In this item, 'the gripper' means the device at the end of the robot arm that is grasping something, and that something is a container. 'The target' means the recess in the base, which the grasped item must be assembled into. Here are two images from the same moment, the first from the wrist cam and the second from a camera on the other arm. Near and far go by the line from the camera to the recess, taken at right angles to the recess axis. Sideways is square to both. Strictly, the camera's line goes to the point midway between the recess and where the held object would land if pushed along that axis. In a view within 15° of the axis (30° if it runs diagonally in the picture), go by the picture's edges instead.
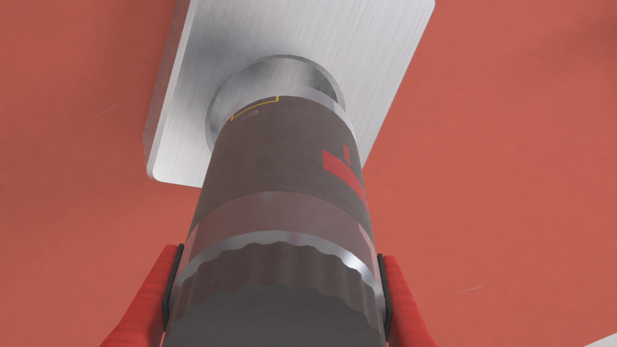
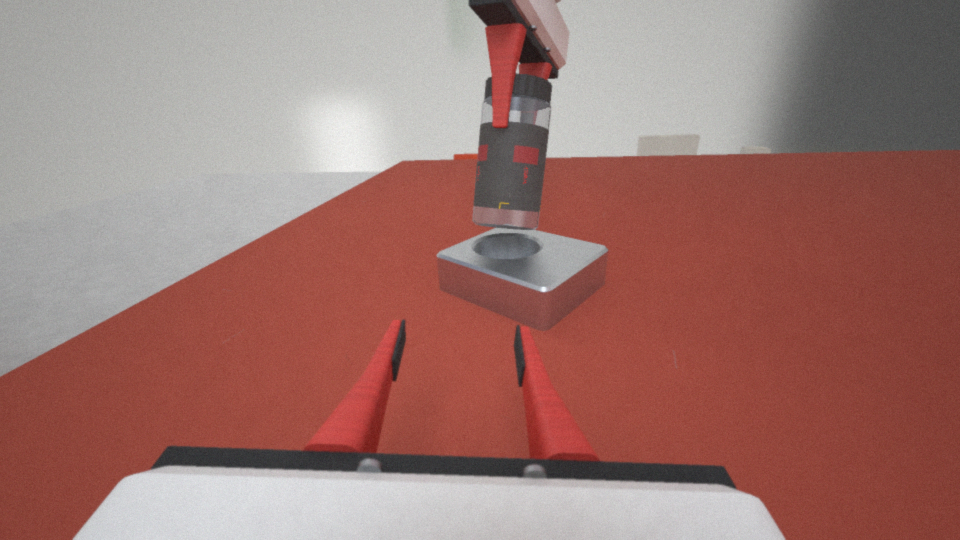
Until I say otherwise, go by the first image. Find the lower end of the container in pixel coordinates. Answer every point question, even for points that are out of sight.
(287, 145)
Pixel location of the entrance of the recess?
(277, 124)
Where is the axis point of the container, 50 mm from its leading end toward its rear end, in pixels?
(282, 232)
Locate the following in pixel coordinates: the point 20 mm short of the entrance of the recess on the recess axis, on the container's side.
(292, 150)
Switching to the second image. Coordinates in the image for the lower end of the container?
(504, 226)
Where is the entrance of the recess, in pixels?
(507, 244)
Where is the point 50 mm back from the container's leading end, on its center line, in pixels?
(511, 154)
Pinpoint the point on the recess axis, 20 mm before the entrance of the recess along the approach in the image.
(506, 218)
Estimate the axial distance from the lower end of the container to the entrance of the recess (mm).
14 mm
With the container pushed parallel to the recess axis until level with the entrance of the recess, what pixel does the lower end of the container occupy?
(505, 244)
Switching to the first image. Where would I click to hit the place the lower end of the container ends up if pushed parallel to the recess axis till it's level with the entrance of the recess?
(277, 128)
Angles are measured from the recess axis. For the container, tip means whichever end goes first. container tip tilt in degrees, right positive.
14
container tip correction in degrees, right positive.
-14
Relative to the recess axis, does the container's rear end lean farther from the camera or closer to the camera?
Closer
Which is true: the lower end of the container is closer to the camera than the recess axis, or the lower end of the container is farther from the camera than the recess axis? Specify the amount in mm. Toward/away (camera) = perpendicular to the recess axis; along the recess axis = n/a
Farther, 1 mm
